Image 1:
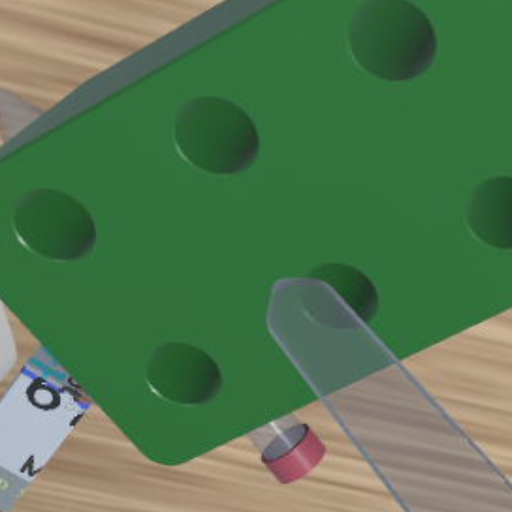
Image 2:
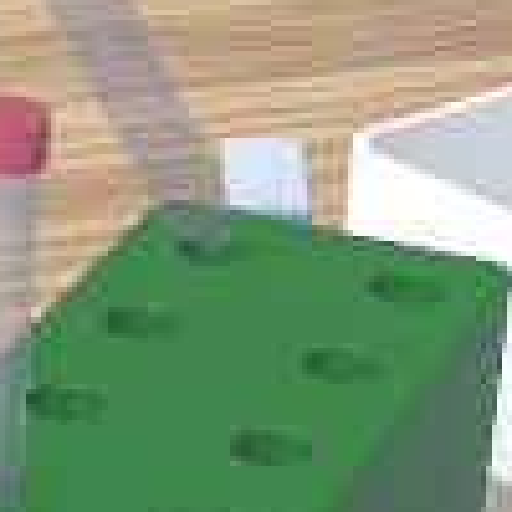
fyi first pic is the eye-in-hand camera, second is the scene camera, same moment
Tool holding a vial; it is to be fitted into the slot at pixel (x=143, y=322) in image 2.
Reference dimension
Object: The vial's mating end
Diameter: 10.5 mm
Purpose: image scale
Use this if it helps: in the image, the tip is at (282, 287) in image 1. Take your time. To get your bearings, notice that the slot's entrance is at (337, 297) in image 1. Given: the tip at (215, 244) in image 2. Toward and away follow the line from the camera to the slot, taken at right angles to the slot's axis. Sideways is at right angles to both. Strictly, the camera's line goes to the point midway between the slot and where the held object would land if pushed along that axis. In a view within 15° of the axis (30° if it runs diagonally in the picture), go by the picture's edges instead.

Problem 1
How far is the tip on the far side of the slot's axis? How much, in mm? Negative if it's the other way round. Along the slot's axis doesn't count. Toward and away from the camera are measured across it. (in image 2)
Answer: -6.0
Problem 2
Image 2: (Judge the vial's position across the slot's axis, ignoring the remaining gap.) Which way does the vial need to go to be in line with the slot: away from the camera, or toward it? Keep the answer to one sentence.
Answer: It needs to go away from the camera.
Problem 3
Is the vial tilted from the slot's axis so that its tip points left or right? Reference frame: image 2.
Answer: Right
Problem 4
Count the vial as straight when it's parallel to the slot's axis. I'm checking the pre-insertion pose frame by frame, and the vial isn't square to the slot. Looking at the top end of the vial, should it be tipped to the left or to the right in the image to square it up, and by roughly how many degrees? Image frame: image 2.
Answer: To the right, about 23°
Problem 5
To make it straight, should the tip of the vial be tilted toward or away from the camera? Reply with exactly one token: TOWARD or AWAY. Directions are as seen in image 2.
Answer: TOWARD
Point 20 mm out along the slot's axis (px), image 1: (305, 365)
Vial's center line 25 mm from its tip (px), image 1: (344, 361)
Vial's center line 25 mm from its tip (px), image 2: (157, 134)
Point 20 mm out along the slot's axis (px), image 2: (153, 200)
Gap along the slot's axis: 16.1 mm
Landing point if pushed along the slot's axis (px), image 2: (207, 343)
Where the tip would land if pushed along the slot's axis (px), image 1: (310, 237)
